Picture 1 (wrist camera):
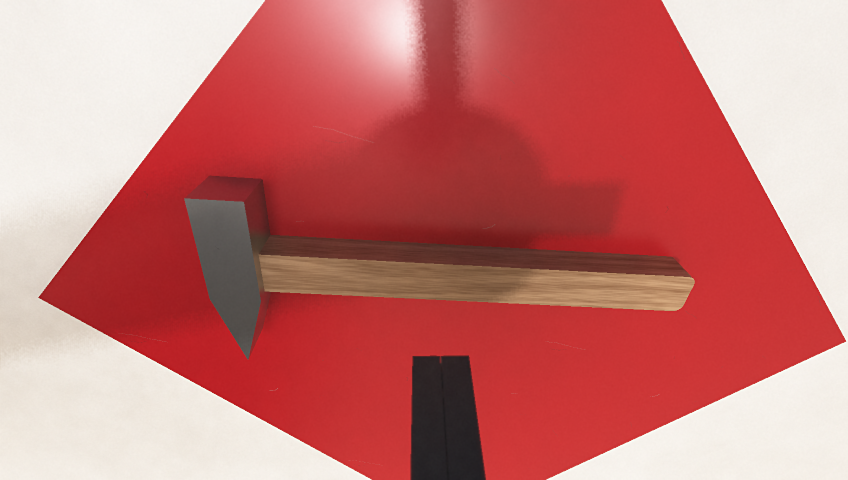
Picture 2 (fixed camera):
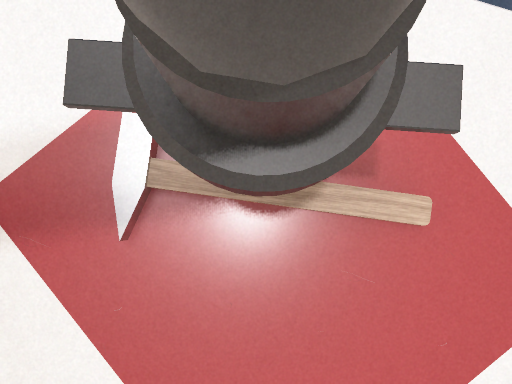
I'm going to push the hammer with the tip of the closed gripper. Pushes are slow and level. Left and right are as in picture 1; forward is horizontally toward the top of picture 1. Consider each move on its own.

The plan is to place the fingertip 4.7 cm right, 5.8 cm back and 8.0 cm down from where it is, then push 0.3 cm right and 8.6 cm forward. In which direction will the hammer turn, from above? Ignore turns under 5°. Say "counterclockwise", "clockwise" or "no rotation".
counterclockwise

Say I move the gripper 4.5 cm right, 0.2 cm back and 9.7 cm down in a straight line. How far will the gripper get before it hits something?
About 9.7 cm

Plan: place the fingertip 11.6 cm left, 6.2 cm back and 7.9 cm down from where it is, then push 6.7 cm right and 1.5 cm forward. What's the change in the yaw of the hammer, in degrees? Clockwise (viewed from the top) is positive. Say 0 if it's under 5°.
-45
